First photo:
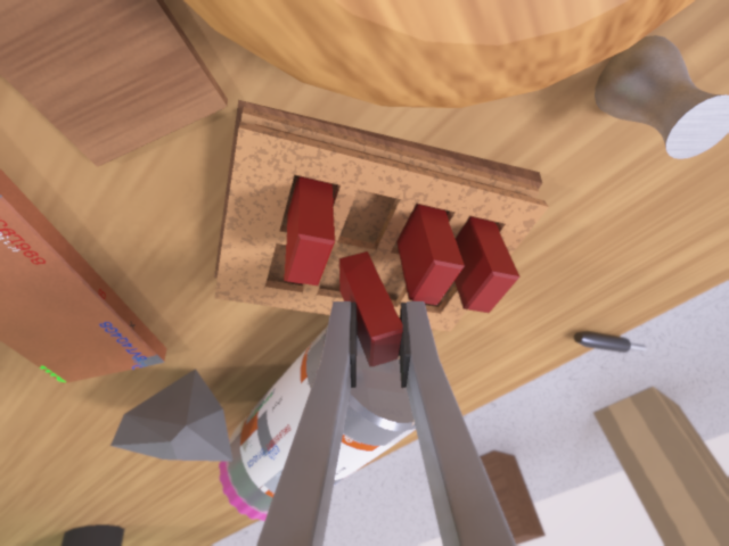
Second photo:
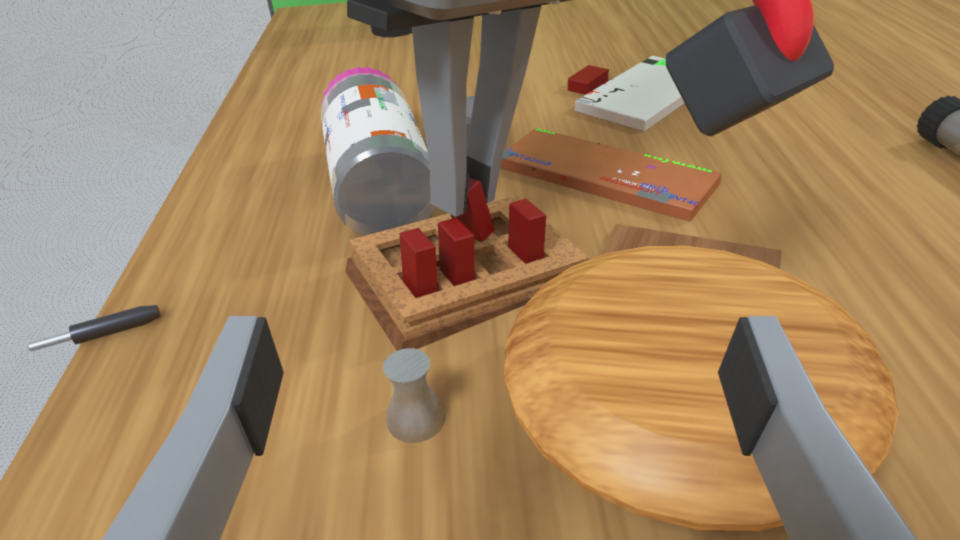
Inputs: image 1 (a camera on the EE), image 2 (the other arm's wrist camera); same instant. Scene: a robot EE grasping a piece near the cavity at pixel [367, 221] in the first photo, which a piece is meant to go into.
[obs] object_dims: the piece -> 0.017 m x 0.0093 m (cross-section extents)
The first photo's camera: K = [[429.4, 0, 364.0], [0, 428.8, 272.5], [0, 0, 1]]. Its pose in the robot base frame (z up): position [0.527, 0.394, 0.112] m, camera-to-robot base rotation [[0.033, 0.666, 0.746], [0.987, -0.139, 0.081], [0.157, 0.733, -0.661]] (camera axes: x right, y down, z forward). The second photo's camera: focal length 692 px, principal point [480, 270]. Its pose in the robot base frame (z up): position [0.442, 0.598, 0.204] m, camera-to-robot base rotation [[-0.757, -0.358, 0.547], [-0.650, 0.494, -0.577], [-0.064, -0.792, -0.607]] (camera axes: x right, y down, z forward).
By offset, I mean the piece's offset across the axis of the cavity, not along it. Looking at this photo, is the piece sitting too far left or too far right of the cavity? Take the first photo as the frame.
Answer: It's sitting too far left.

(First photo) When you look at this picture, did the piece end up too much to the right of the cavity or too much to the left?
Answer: left

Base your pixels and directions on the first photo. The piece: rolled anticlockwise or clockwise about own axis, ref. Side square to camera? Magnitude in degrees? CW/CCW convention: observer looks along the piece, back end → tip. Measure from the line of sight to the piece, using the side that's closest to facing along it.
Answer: 14° clockwise

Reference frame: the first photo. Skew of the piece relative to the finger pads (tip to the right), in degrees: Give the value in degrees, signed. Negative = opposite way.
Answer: -19

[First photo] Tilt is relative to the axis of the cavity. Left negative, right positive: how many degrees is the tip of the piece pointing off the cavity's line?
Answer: -14°

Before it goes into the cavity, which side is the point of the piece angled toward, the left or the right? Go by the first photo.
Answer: It's angled toward the left.

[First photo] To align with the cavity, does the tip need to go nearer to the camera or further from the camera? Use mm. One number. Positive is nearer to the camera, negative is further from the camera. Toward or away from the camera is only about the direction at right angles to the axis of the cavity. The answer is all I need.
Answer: +14.7

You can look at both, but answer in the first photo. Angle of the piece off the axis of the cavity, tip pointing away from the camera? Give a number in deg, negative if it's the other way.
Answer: -7

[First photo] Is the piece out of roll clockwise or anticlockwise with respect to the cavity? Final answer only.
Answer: Anticlockwise

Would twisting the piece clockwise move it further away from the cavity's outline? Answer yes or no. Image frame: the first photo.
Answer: No
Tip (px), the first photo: [352, 270]
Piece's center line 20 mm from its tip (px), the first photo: [374, 321]
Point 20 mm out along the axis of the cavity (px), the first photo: [374, 268]
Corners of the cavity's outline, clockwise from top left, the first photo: [357, 189], [400, 199], [376, 250], [336, 242]
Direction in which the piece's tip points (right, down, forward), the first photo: [-0.33, -0.74, 0.58]
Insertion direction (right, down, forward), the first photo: [-0.09, -0.72, 0.69]
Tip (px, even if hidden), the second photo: [475, 232]
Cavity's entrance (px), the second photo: [491, 259]
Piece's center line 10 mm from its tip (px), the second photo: [470, 216]
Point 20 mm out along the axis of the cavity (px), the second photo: [492, 222]
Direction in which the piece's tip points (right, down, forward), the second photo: [0.23, 0.72, 0.66]
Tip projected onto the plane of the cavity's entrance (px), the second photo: [475, 242]
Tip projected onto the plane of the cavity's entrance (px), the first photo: [351, 258]
